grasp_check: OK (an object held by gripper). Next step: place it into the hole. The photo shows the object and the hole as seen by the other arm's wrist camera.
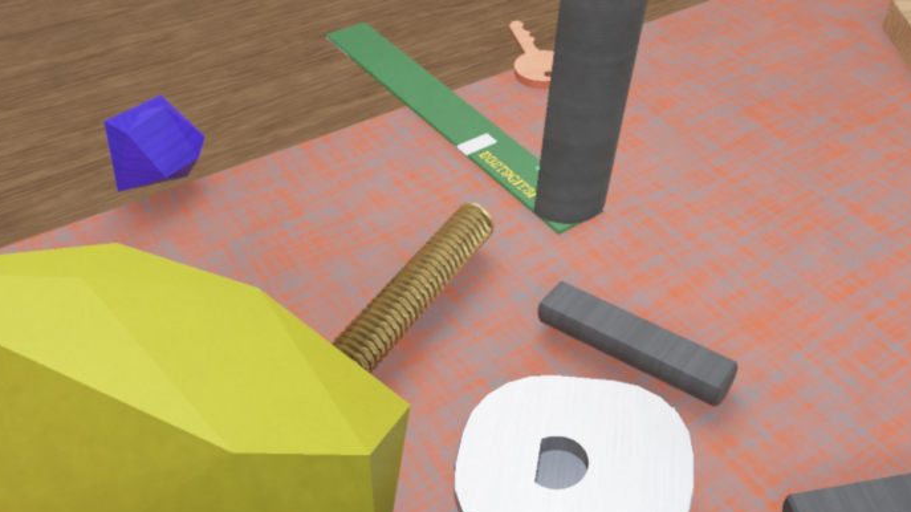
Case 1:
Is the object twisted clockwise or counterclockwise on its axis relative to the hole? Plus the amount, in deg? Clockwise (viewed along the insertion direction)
0°
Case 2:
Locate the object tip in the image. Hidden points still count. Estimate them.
[561, 198]
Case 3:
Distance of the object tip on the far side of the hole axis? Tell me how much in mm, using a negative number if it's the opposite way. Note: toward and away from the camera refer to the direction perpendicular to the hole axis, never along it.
1.4
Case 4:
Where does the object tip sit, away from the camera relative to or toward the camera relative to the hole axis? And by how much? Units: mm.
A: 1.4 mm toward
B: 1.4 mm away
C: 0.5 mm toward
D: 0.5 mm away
B
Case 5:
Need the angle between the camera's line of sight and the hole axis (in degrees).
34°
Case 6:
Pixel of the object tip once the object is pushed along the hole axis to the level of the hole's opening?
[557, 456]
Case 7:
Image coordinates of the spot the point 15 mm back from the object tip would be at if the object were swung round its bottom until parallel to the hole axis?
[563, 102]
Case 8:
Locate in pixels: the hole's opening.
[556, 461]
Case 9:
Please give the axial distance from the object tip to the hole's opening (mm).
62.9 mm
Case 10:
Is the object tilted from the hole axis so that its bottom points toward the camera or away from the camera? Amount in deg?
Away, 1°
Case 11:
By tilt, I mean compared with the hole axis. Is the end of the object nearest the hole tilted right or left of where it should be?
left
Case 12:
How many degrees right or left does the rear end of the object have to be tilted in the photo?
6° left.
